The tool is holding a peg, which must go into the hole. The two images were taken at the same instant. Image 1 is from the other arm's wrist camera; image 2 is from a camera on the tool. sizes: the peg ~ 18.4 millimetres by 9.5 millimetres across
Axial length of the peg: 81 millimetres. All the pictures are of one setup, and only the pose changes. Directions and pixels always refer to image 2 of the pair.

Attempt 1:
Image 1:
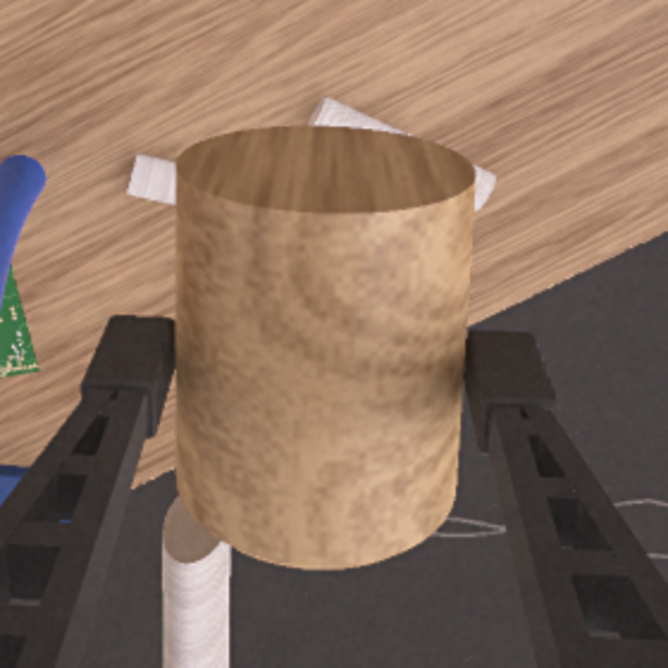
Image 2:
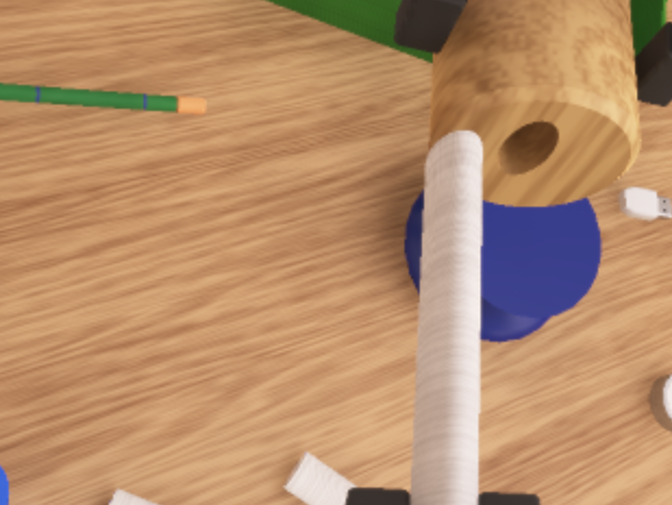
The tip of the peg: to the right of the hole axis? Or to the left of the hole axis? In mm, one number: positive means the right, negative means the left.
-13.6
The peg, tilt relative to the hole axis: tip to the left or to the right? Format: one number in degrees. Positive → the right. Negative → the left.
0.0
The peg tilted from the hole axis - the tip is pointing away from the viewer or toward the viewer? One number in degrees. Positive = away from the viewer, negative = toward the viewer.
0.0
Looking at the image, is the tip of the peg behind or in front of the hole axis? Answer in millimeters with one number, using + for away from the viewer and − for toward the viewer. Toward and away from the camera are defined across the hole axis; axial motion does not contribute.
-5.2
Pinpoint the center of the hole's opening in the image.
(526, 149)

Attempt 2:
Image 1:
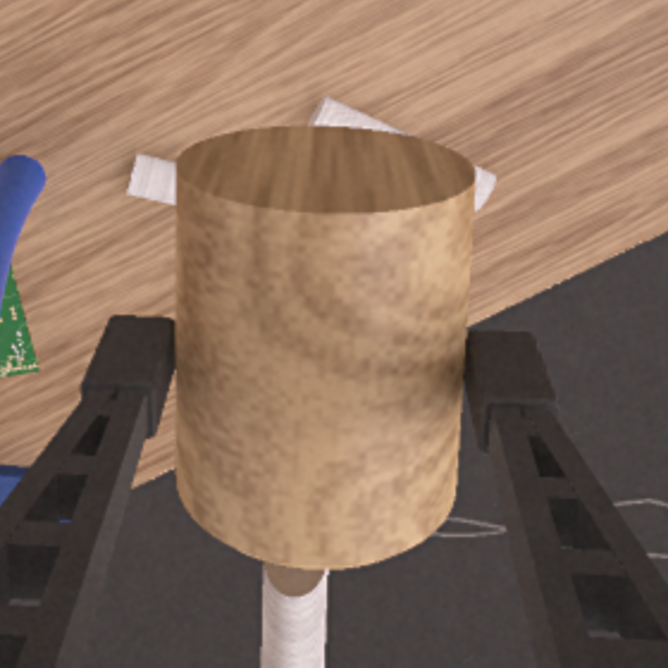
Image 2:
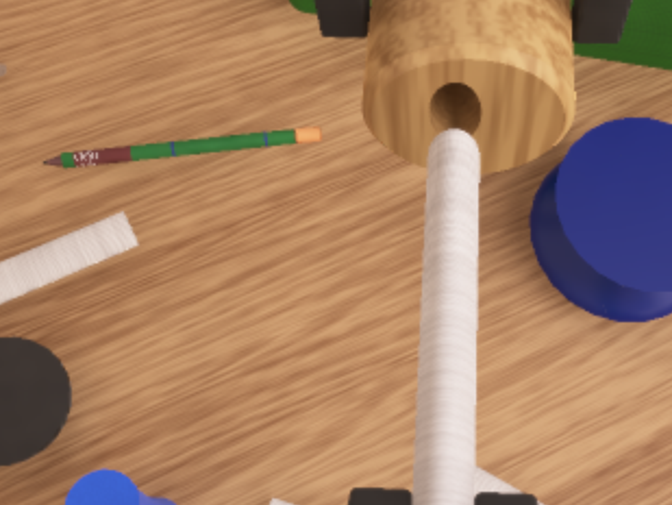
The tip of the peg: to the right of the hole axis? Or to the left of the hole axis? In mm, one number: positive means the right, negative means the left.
0.0
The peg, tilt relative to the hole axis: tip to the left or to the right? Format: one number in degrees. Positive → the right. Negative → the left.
0.0
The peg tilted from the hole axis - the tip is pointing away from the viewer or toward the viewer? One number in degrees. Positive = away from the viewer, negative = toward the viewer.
0.0
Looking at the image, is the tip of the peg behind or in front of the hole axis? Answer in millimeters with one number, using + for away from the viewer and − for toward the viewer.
0.0
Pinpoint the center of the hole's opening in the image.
(454, 114)

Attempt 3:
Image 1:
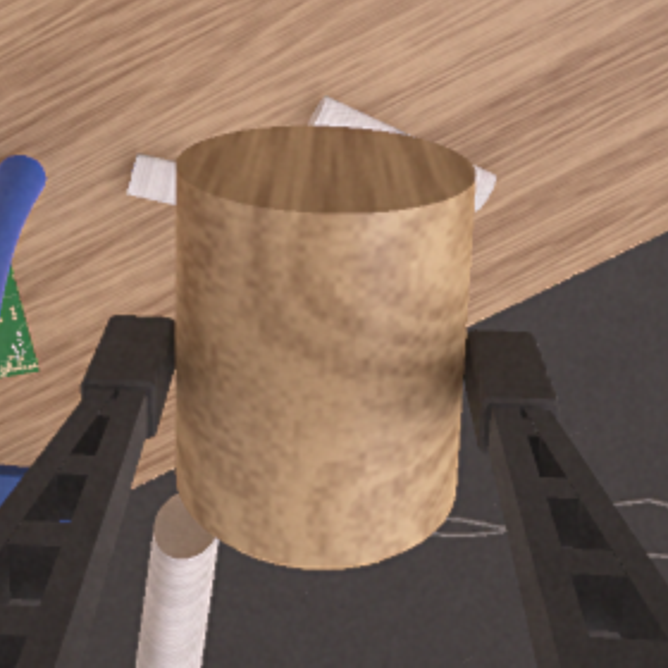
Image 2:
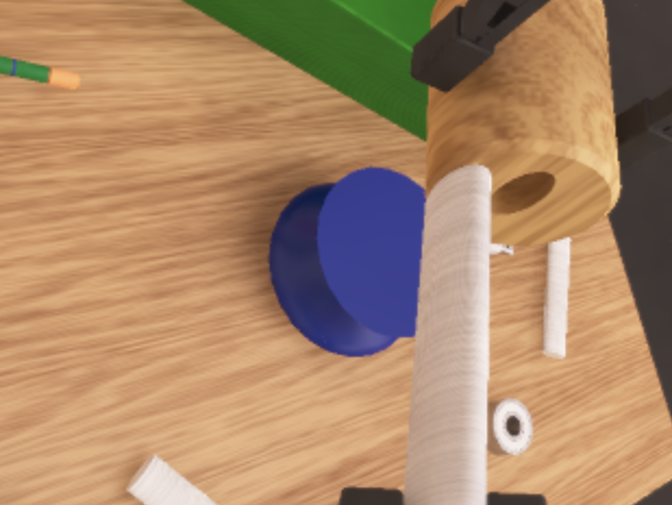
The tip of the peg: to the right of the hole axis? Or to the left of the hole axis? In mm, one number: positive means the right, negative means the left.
-12.5
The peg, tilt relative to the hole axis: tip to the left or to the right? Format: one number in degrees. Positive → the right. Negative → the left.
1.2
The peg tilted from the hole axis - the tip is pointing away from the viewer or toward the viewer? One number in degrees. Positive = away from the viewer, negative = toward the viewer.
9.1
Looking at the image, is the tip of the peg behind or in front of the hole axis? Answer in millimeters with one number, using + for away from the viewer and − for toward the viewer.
-9.8
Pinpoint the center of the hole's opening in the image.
(520, 194)

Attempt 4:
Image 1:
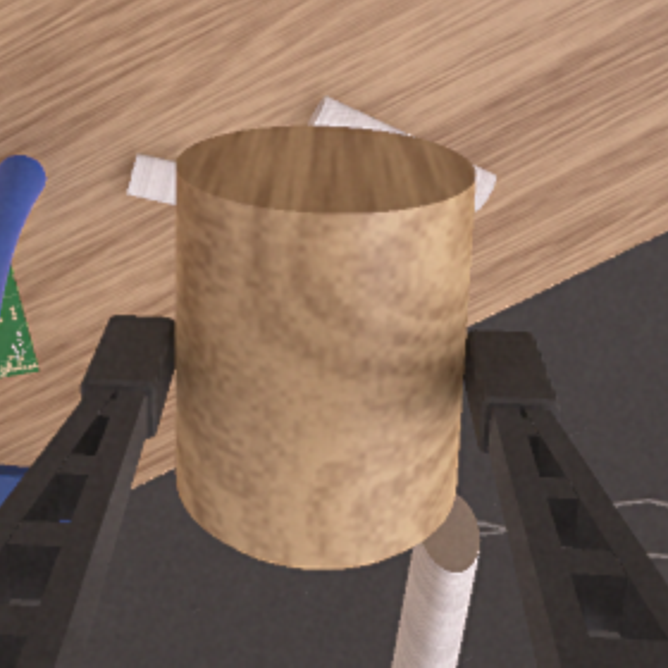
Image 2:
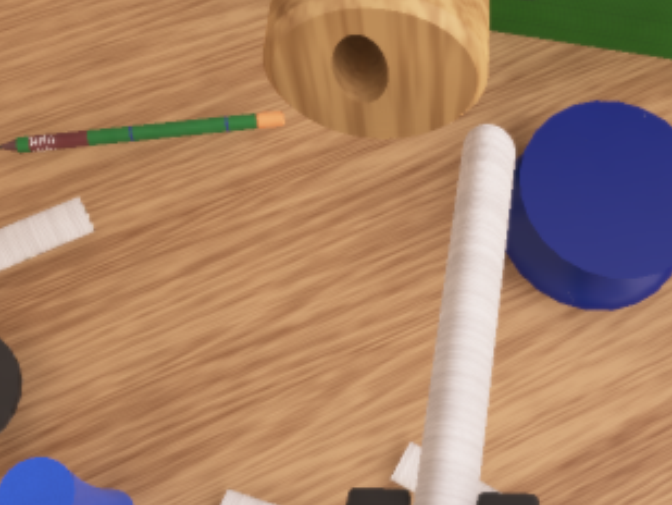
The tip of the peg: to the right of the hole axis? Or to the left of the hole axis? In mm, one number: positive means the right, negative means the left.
23.7
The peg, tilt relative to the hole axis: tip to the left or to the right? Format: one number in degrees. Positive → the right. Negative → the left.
5.4
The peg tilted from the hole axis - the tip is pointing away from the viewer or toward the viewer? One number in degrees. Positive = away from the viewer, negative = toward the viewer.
-2.9
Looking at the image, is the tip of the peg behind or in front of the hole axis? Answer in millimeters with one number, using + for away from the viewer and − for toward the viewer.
7.4
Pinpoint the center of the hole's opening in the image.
(360, 70)
